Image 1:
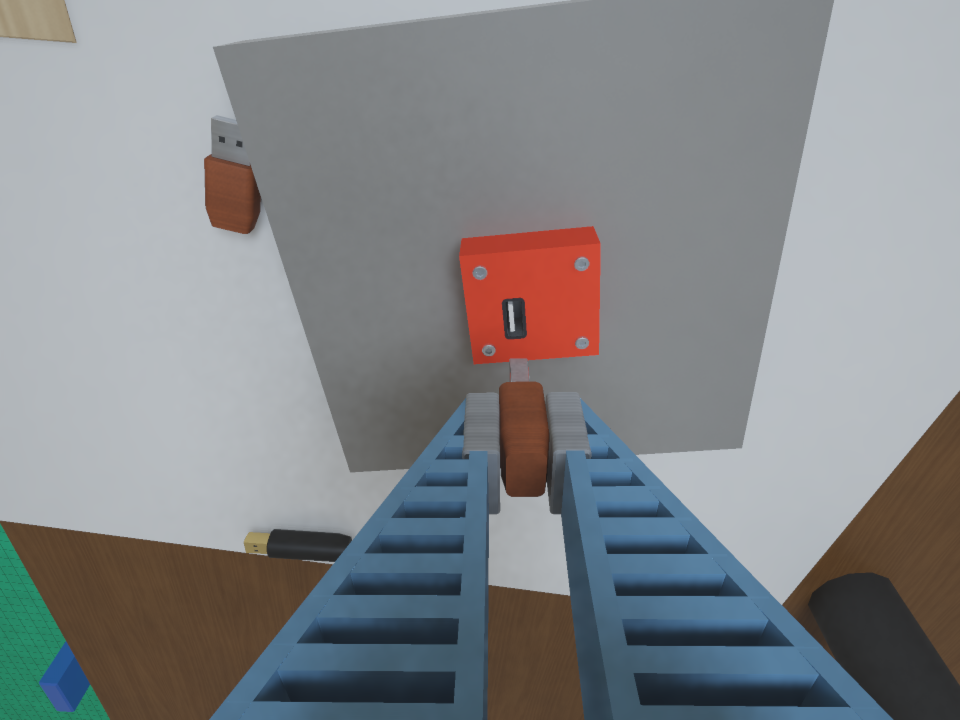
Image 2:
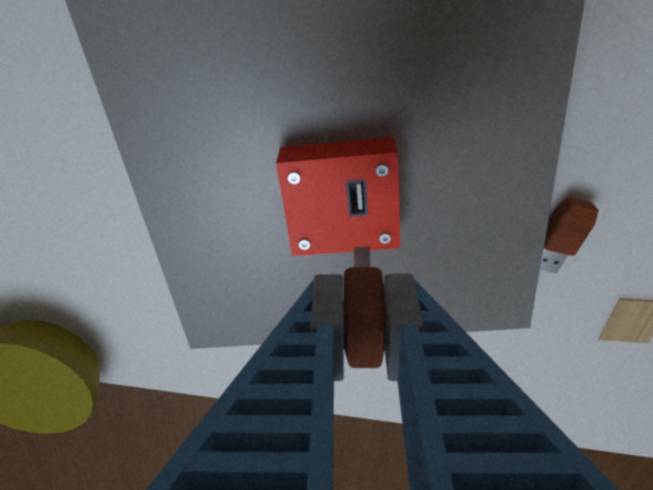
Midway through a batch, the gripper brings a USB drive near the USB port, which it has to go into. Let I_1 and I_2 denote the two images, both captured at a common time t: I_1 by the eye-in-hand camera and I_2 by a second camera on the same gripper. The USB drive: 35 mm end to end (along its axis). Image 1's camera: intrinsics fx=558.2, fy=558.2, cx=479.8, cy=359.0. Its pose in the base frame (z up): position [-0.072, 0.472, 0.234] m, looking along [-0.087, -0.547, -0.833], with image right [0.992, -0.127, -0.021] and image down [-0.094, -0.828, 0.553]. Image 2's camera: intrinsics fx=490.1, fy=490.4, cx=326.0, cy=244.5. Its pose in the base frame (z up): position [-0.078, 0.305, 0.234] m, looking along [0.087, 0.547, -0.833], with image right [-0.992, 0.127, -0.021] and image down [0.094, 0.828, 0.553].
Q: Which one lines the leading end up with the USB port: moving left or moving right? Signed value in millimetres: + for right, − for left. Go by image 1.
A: 0.0
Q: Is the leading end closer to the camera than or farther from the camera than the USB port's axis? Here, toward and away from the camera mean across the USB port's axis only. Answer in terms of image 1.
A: Closer
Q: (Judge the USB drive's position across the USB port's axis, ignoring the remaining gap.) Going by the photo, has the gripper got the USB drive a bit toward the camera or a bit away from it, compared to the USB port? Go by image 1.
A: A bit toward the camera, 2.7 mm.
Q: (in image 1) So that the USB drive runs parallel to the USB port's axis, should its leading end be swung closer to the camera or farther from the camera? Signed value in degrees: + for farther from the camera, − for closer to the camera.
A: 0
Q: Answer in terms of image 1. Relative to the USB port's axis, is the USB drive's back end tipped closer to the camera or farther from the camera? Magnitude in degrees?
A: 0°
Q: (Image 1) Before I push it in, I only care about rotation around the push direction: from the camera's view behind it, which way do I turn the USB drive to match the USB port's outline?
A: Counterclockwise
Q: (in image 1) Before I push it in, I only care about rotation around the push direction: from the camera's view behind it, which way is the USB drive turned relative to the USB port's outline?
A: Clockwise
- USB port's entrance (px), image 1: (514, 319)
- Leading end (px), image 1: (518, 377)
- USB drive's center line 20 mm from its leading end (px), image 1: (522, 429)
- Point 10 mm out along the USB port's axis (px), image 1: (515, 335)
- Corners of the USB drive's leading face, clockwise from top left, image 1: (509, 358), (527, 357), (526, 396), (509, 396)
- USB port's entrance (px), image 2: (357, 198)
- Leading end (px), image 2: (361, 263)
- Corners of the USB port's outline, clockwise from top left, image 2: (348, 182), (363, 181), (365, 213), (351, 214)
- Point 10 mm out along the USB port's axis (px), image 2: (358, 212)
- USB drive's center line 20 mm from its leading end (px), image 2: (363, 308)
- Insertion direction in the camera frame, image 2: [0.02, -0.55, 0.83]
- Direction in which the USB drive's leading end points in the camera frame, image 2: [0.03, -0.55, 0.83]
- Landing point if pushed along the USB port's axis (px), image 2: (357, 205)
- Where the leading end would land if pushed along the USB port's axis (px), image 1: (514, 311)
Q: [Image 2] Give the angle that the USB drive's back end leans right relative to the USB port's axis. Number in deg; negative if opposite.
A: -1
